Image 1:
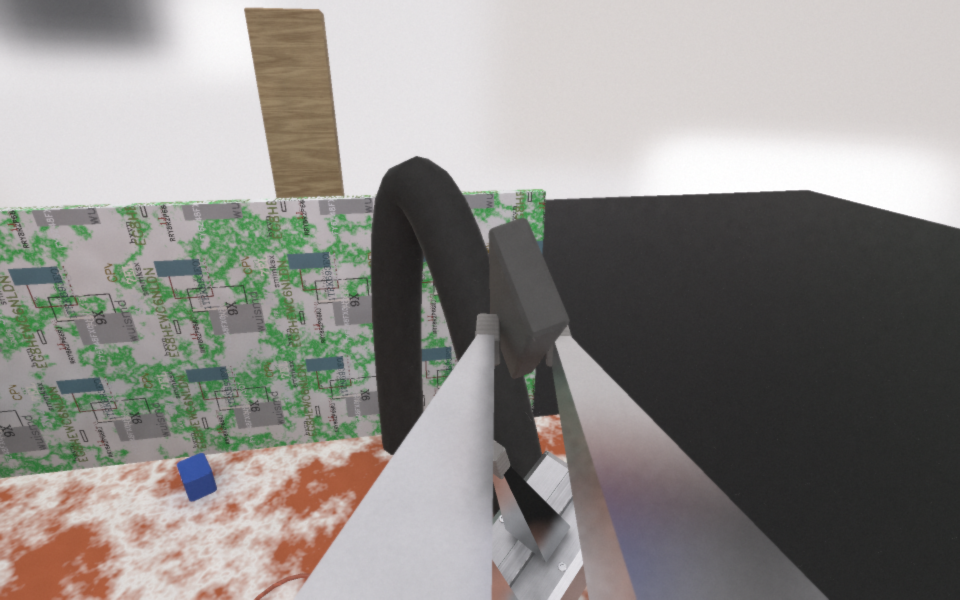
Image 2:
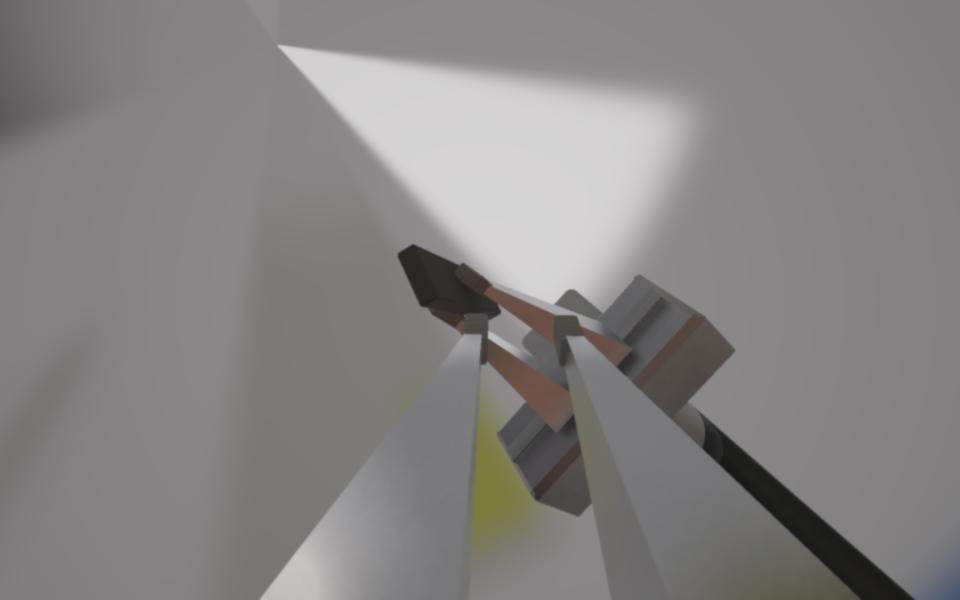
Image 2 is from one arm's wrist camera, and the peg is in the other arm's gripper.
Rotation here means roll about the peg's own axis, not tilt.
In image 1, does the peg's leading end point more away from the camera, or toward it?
away
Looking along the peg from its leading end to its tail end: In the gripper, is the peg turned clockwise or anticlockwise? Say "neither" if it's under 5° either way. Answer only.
clockwise
